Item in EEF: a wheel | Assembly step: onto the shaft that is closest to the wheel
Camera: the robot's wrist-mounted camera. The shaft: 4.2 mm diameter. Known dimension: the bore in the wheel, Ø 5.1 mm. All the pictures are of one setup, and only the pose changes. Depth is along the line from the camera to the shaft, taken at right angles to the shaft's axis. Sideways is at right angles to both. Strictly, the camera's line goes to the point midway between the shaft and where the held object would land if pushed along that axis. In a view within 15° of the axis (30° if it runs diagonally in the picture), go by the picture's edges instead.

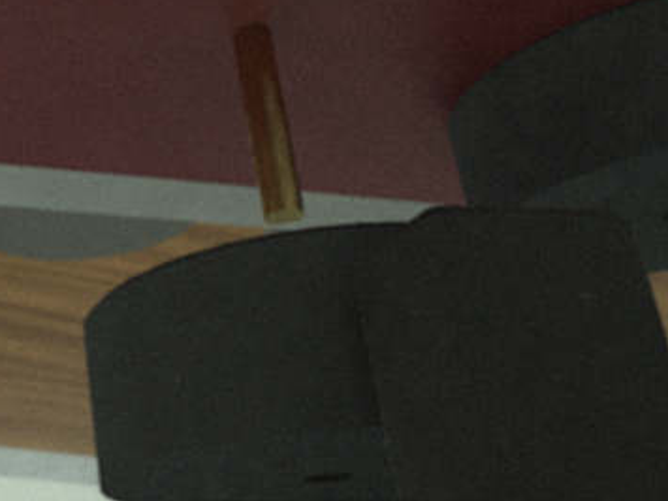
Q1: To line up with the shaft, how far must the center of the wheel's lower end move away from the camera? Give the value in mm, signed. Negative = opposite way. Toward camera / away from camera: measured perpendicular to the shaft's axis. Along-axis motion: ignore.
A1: -0.1
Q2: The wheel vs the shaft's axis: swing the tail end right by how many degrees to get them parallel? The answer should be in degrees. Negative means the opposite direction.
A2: 0
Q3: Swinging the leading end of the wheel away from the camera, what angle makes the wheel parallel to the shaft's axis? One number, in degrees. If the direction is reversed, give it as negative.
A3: 0
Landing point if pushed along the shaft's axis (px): (282, 217)
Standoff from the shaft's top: 10.1 mm

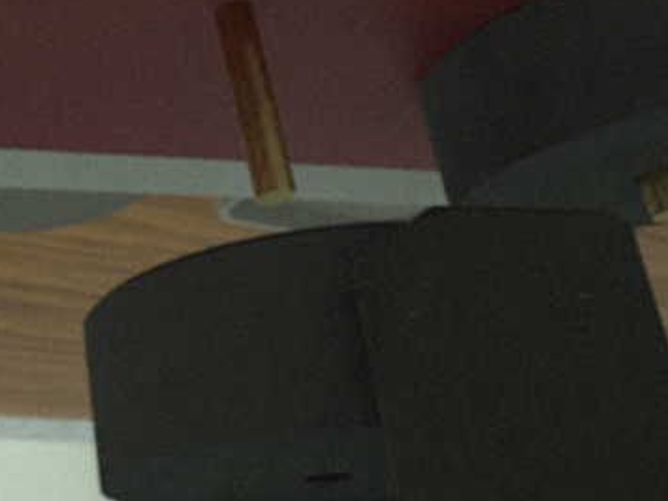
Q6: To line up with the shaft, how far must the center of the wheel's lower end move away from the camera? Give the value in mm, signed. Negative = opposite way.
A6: -1.6
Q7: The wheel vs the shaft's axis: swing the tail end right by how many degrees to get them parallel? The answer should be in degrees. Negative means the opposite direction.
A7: +2
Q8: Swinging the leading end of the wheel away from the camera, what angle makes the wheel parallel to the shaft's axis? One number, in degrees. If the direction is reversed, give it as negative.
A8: -3
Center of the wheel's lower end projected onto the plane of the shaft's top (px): (274, 203)
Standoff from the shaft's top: 11.7 mm

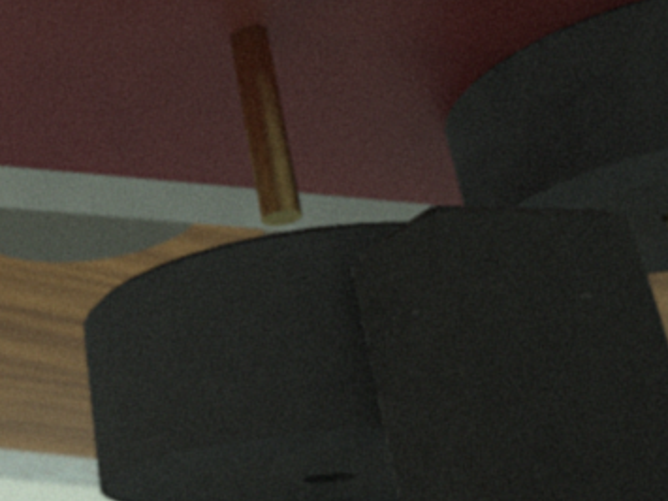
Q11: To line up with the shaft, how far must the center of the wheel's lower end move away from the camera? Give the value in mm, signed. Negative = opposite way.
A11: 0.0
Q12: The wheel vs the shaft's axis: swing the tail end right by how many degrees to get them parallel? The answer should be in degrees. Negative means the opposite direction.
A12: 0
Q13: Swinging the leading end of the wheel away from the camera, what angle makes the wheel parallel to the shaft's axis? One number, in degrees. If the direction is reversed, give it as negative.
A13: 0
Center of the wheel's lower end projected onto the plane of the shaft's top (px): (281, 218)
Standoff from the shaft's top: 10.0 mm

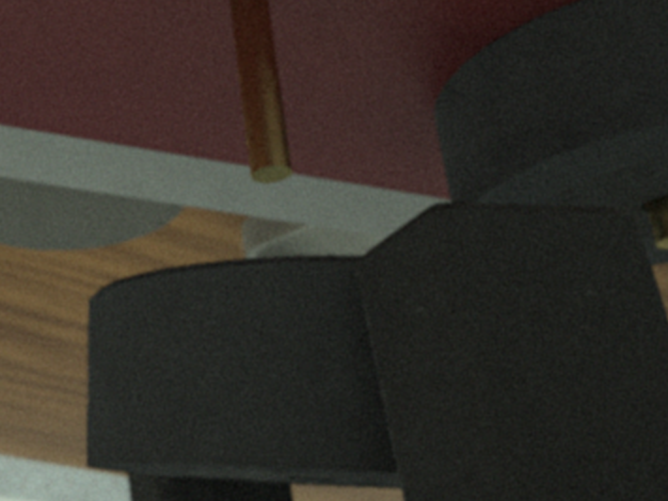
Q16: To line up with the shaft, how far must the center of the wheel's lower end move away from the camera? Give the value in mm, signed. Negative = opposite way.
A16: -1.1
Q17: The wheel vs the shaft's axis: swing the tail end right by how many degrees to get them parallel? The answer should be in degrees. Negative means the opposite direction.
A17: +5
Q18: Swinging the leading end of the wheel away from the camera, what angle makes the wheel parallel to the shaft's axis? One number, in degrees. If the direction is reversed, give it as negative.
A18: +9
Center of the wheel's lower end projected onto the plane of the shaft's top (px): (290, 176)
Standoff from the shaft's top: 14.4 mm

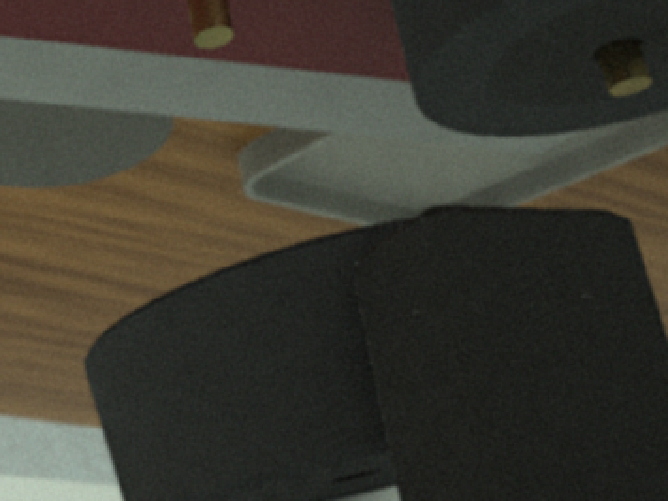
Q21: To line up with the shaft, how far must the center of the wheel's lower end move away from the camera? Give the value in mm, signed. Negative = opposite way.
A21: -7.6
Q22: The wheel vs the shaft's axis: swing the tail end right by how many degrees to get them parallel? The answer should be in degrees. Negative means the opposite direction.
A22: -10
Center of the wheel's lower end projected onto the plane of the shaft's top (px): (246, 65)
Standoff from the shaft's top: 29.7 mm
